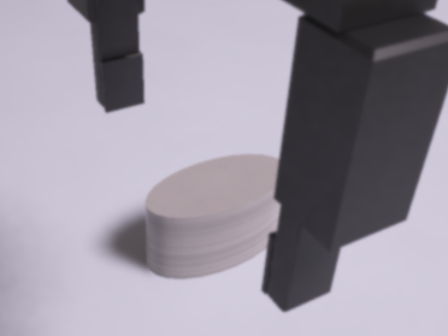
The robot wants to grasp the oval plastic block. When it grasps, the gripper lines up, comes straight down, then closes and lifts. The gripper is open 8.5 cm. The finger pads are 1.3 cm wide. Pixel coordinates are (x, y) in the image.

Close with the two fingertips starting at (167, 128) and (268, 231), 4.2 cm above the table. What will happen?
The fingers miss it, and close on air.
